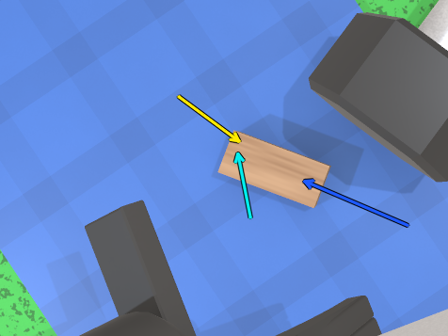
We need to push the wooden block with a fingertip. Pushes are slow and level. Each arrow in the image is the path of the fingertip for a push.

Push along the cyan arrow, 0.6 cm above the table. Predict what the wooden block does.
It slides, and turns clockwise by about 30° (seen from above).
